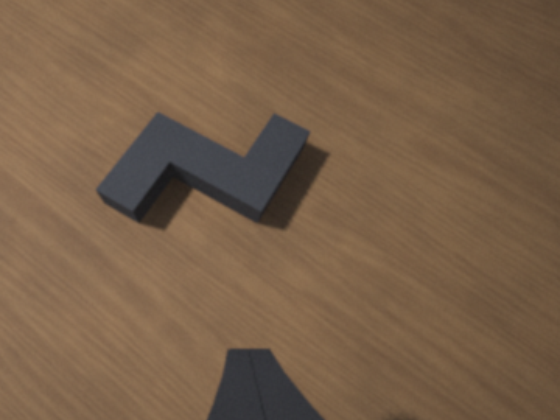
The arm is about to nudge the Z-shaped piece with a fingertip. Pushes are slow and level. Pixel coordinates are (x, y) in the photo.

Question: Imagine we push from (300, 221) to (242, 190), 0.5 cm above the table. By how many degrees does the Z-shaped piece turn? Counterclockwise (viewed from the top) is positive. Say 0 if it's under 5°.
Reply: 0
